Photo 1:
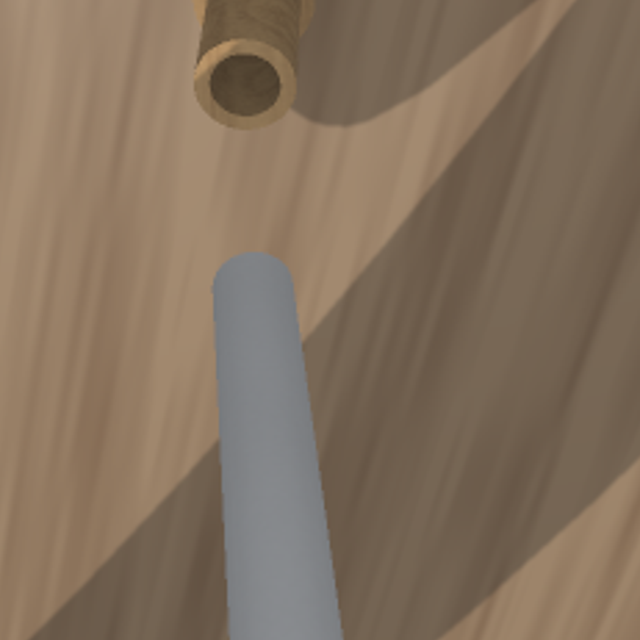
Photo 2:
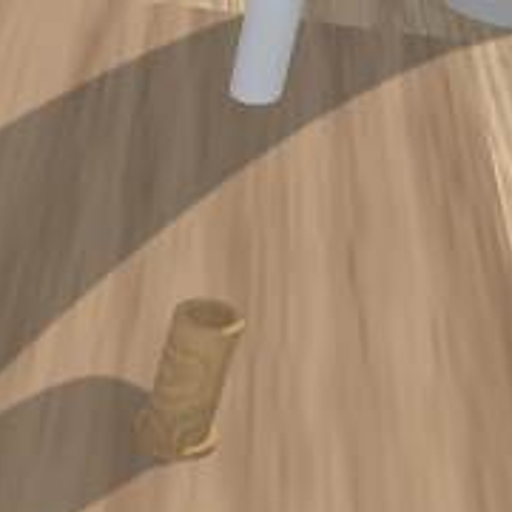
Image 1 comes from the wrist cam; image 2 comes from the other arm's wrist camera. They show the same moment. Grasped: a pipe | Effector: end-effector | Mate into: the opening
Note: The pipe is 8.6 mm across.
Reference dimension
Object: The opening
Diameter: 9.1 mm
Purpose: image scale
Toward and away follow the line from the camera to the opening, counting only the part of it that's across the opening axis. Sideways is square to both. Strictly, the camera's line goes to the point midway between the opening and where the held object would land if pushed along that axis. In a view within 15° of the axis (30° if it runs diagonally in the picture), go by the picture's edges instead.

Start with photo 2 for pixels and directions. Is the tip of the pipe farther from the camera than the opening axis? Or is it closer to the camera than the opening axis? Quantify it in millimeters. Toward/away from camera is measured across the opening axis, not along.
Farther, 1.7 mm
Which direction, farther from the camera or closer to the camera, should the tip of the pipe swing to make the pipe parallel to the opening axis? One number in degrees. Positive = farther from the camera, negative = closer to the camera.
-7
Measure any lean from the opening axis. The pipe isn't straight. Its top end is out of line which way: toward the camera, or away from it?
toward
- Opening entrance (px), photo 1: (245, 85)
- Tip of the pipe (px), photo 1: (252, 287)
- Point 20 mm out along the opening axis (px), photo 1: (236, 166)
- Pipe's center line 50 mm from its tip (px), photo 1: (283, 610)
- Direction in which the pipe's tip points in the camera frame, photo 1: [-0.11, -0.42, 0.90]
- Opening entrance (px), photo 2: (209, 315)
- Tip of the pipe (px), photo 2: (255, 91)
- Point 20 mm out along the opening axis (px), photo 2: (240, 214)
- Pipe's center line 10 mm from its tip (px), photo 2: (268, 31)
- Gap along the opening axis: 40.2 mm
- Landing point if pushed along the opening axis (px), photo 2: (192, 307)
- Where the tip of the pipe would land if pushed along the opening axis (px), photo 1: (267, 104)
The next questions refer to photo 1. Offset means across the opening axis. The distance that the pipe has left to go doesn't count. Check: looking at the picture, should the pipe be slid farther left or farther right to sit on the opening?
Farther left
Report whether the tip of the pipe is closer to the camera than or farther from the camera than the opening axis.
Farther
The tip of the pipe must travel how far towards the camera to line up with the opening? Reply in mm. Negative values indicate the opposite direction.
+2.4
